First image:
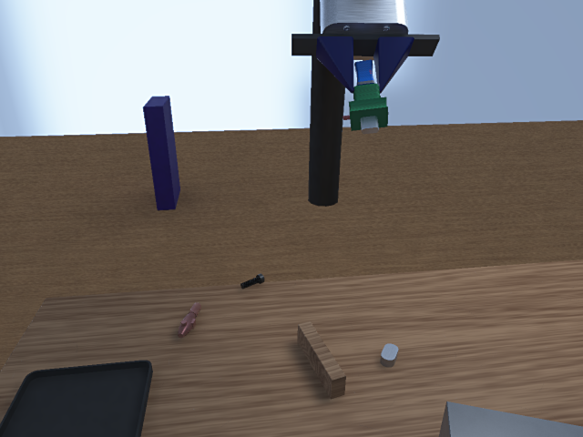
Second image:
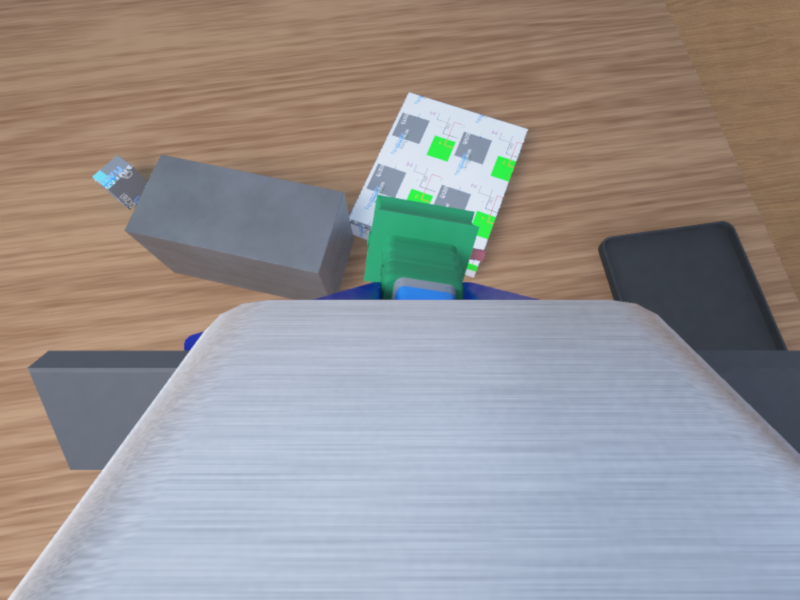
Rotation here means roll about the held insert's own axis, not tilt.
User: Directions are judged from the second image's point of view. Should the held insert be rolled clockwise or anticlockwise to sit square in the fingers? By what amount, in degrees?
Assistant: 10 degrees anticlockwise
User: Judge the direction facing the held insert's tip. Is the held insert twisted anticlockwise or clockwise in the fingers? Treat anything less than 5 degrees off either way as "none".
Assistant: Anticlockwise
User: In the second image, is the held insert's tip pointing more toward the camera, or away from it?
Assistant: Away
